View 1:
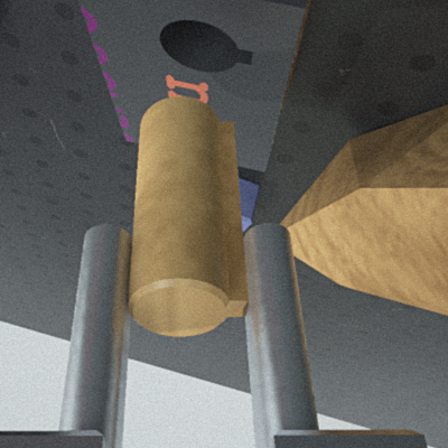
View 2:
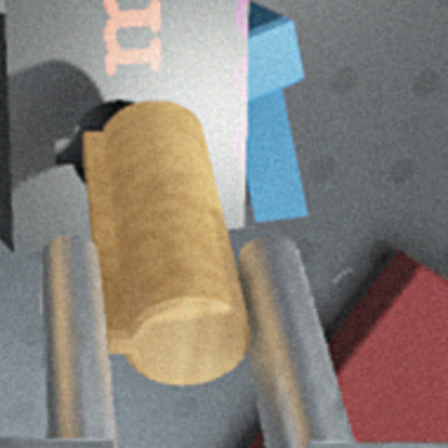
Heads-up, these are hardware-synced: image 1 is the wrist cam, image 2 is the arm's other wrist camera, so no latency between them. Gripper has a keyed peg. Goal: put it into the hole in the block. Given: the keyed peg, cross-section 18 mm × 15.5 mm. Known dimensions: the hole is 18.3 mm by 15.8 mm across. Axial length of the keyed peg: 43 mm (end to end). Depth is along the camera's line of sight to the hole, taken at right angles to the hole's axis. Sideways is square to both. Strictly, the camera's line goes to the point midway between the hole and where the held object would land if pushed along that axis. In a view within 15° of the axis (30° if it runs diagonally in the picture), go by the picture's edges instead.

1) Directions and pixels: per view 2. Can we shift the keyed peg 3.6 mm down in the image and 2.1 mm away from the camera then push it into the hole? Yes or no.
No. Swing the keyed peg's back end 29° up in the image, pivoting on its tip. Then make that move, and guide it straight in.
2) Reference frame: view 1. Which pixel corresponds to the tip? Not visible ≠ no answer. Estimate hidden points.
[180, 127]
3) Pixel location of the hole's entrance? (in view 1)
[199, 47]
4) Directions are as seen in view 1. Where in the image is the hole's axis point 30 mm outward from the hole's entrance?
[158, 191]
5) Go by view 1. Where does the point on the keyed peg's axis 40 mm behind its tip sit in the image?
[179, 297]
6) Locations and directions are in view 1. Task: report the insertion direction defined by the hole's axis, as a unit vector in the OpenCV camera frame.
[0.26, -0.95, 0.18]
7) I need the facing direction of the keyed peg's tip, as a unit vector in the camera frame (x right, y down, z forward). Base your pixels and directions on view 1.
[0.00, -0.81, 0.59]
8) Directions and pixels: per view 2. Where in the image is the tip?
[151, 139]
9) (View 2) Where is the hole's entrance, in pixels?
[116, 147]
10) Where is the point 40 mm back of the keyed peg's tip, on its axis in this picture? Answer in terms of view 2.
[184, 330]
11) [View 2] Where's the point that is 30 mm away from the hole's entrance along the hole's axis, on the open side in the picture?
[193, 189]
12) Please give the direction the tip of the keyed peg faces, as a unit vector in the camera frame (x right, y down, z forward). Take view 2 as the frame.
[0.04, -0.64, 0.77]
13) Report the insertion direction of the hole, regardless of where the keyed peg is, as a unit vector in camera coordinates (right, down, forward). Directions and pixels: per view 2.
[-0.21, -0.25, 0.95]
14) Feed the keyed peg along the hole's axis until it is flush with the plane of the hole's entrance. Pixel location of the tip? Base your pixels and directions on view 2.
[116, 122]
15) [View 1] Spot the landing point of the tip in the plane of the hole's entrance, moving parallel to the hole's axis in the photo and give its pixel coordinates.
[199, 60]
